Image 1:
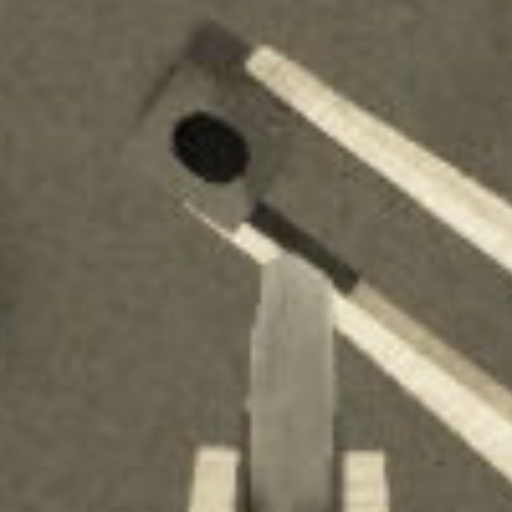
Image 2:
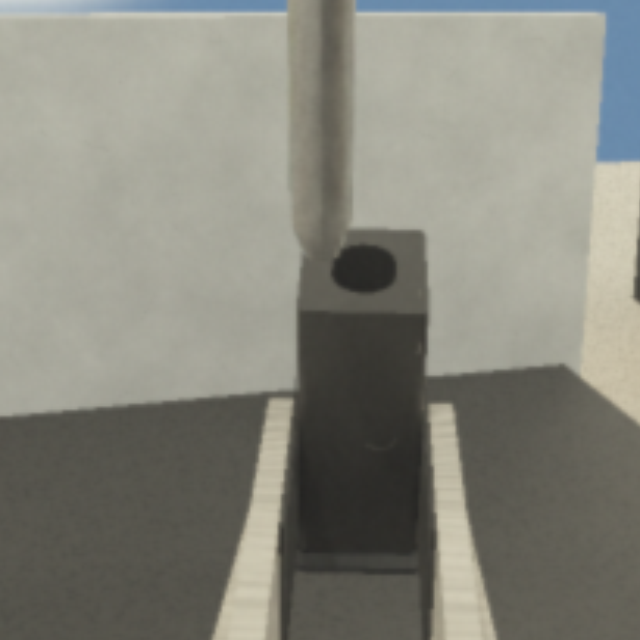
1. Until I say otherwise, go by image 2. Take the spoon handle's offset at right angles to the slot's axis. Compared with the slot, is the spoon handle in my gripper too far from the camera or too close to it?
It's too close to the camera.
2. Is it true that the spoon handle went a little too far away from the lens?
No
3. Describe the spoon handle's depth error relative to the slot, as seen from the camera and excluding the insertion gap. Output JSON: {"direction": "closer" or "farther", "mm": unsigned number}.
{"direction": "closer", "mm": 16.1}
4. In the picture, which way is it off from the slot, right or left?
left
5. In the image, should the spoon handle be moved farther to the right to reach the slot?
Yes
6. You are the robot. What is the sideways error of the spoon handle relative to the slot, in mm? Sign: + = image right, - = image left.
-4.5 mm
